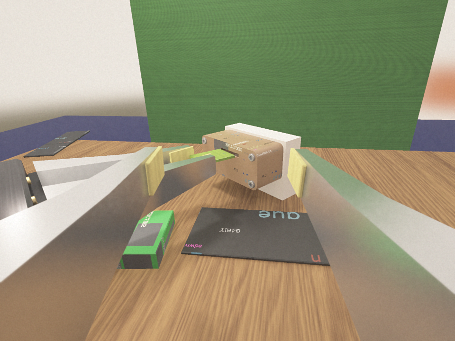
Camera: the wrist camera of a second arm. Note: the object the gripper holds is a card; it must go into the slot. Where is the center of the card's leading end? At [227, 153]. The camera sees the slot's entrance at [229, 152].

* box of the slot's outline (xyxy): [220, 147, 238, 157]
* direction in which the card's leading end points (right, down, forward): [0.82, -0.23, 0.53]
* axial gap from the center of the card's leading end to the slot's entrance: 2.4 mm
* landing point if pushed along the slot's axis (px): [229, 152]
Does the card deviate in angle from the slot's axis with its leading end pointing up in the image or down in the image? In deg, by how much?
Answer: down, 3°
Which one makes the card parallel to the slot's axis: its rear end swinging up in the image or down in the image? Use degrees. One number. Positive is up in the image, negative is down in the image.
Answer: -3
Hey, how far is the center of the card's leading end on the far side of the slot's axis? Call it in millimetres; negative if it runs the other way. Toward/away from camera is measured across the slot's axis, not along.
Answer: 0.1
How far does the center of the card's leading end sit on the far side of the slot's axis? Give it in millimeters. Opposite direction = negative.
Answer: 0.1
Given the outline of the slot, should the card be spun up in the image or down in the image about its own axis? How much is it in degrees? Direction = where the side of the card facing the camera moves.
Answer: 0°
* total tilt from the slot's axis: 5°
